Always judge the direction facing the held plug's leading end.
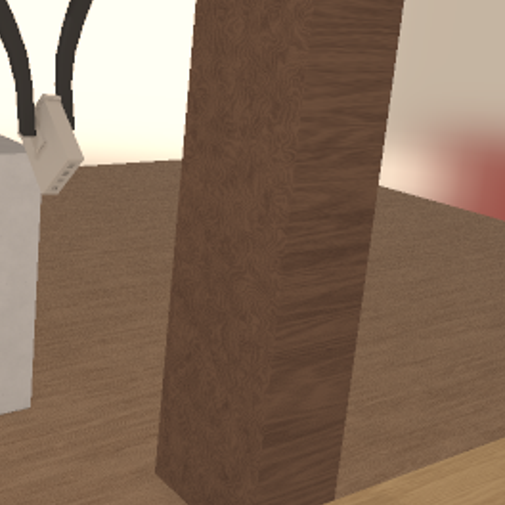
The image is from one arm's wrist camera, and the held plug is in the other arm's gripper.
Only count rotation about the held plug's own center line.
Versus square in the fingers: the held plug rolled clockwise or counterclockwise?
Clockwise
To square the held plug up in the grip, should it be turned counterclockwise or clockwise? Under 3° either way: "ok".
Counterclockwise
